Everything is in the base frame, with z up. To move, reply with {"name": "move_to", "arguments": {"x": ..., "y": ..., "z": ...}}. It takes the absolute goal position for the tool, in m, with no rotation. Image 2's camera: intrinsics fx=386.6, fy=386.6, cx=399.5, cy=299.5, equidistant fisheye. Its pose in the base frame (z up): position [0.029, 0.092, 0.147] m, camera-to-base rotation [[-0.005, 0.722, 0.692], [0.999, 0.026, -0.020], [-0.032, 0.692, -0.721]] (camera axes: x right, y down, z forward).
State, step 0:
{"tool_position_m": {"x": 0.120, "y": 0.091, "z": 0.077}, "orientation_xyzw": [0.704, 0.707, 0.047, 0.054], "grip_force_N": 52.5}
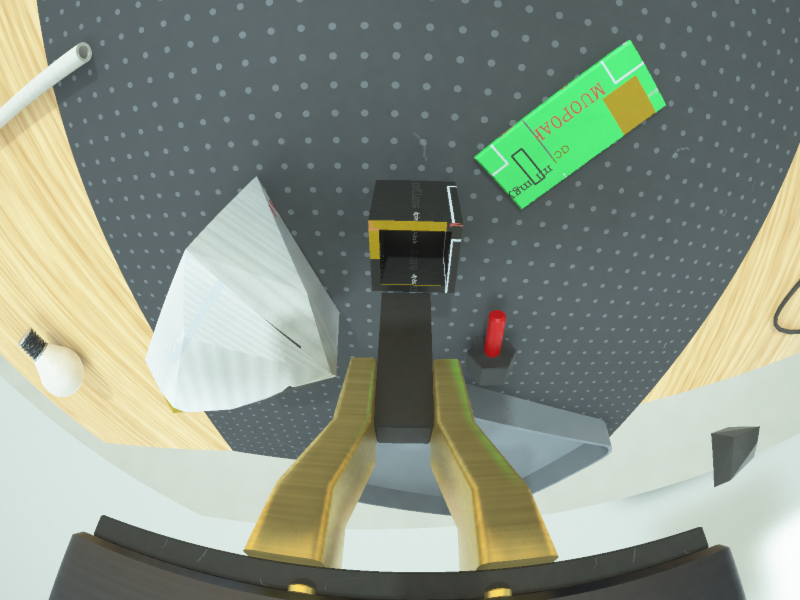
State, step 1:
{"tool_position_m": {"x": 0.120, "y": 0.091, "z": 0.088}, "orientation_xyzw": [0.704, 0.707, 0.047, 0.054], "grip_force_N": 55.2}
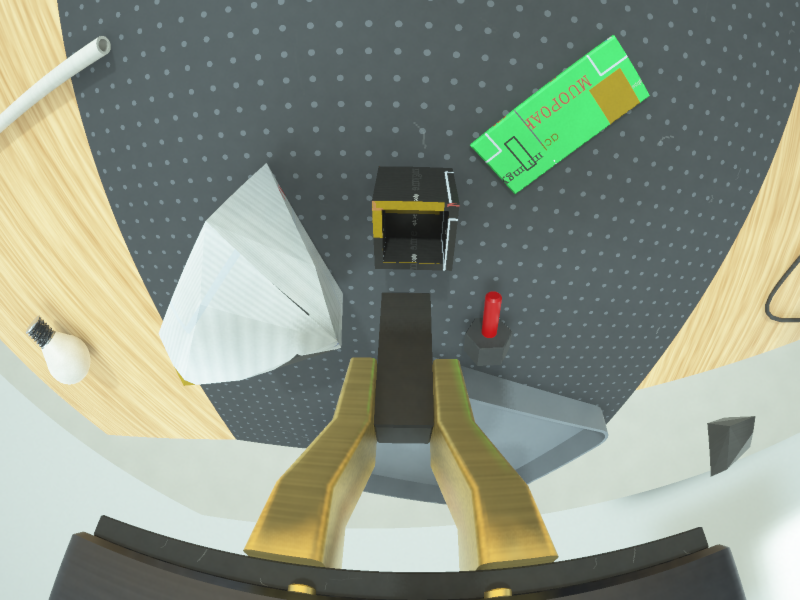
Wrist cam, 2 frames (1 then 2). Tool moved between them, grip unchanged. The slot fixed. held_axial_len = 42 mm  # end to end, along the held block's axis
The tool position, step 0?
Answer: {"x": 0.120, "y": 0.091, "z": 0.077}
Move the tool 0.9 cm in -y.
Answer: {"name": "move_to", "arguments": {"x": 0.120, "y": 0.082, "z": 0.088}}
